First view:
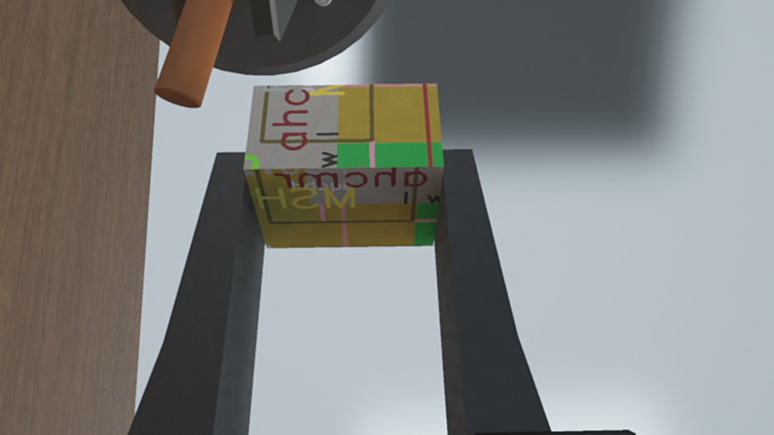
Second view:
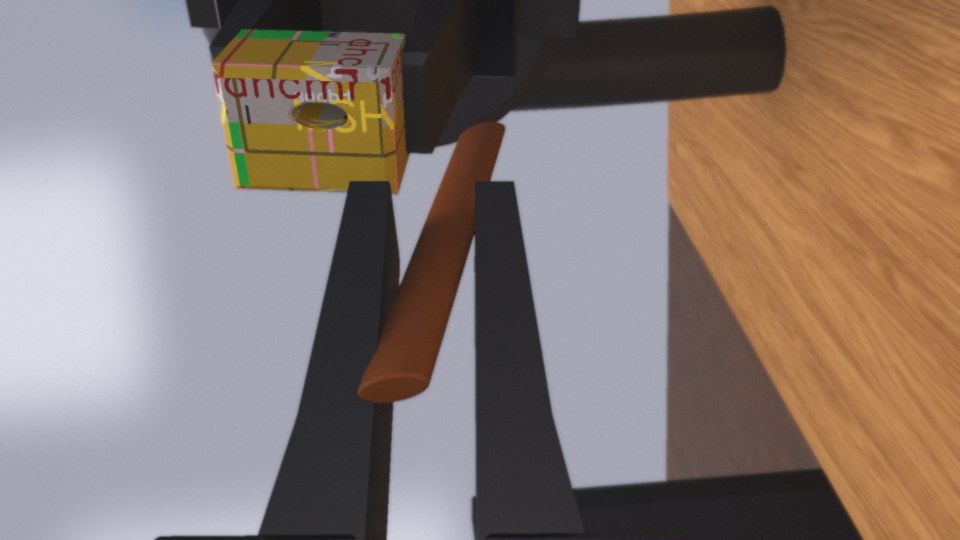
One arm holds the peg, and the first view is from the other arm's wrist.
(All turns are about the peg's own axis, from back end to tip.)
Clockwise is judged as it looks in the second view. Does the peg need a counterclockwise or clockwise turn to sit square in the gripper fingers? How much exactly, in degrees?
24.1 deg clockwise
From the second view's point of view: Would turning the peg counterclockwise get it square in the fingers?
no
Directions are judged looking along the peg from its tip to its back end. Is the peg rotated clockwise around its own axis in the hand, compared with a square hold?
yes
